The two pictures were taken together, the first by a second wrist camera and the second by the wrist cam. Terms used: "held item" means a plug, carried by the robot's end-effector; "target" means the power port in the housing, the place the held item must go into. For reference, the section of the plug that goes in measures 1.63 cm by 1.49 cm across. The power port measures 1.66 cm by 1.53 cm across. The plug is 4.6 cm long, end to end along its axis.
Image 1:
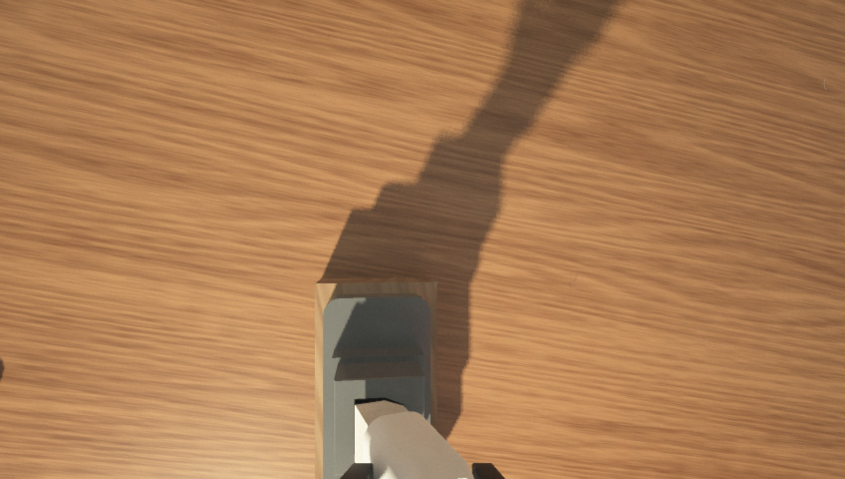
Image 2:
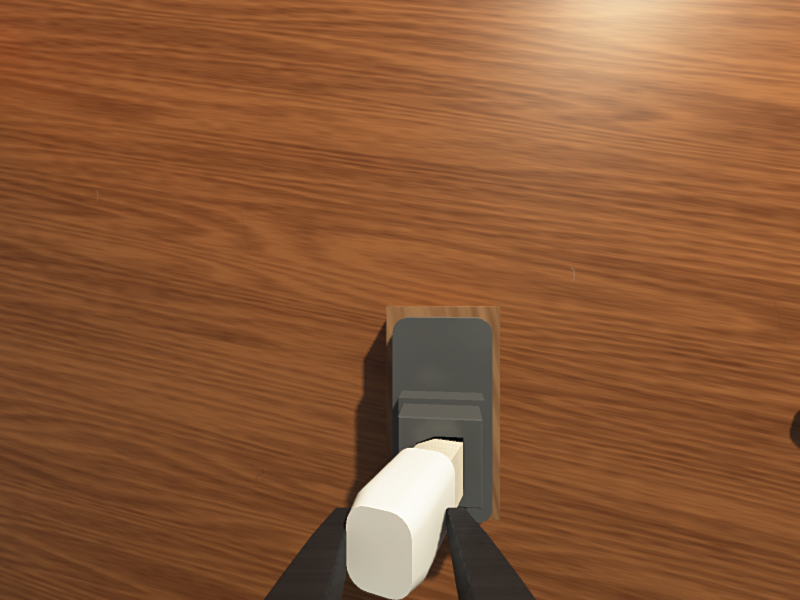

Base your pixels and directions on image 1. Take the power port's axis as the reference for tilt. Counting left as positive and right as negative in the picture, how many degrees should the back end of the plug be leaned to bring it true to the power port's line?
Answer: 15°
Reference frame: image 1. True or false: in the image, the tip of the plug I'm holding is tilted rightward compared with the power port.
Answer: False
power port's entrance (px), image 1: [379, 425]
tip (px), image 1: [379, 428]
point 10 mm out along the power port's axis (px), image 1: [380, 441]
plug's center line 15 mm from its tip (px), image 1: [395, 452]
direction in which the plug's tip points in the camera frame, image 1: [-0.37, 0.00, 0.93]
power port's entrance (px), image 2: [439, 462]
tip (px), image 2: [439, 464]
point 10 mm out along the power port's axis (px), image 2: [438, 476]
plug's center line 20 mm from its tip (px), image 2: [419, 493]
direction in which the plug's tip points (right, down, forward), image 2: [0.37, 0.00, 0.93]
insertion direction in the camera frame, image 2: [0.13, 0.00, 0.99]
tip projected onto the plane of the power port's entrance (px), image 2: [440, 462]
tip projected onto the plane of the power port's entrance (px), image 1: [379, 425]
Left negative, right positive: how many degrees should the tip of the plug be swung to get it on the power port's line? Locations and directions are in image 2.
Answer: -15°
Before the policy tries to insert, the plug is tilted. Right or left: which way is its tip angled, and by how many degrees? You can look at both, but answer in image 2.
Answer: Right, 15 degrees
